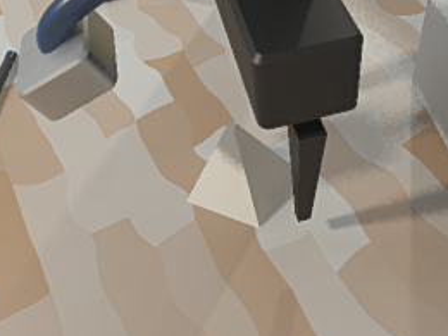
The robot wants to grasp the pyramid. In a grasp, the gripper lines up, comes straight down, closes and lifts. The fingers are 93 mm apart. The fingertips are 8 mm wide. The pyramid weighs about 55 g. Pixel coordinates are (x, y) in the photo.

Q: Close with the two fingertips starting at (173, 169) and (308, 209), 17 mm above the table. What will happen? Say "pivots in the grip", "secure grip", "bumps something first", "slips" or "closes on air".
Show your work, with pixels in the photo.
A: Way in: clear.
The fingers overlap it by 20 mm from their tips.
Width at the pads: 38 mm
Once gripped, the pads press on it about 25° from head-on.
Weight: about 55 g
Center of mass: (238, 168), 15 mm horizontally from the middle of where it's gripped
The pads can hold that.
Answer: secure grip
